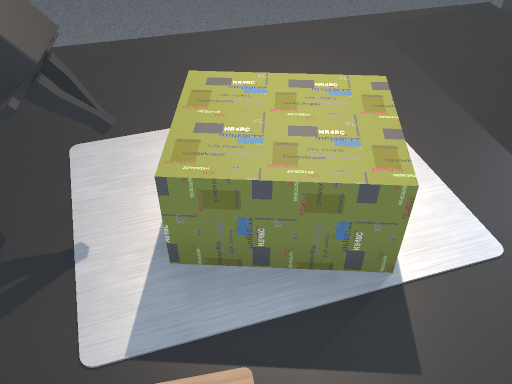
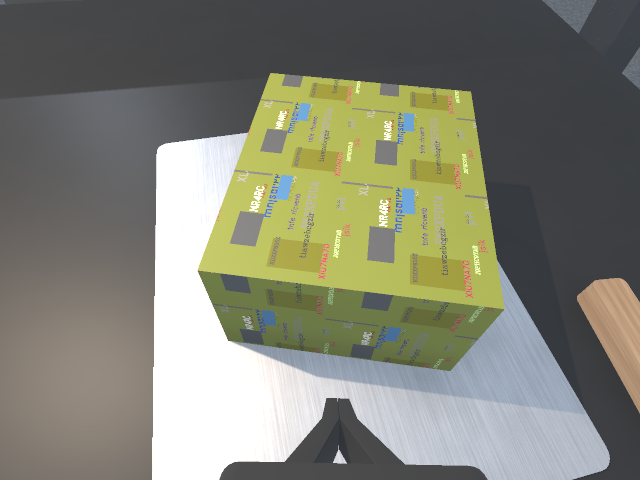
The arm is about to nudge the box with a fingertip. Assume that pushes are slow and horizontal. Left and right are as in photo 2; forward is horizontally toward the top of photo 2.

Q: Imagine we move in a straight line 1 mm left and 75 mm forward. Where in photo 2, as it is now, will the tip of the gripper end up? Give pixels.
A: [332, 262]

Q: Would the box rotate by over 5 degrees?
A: No
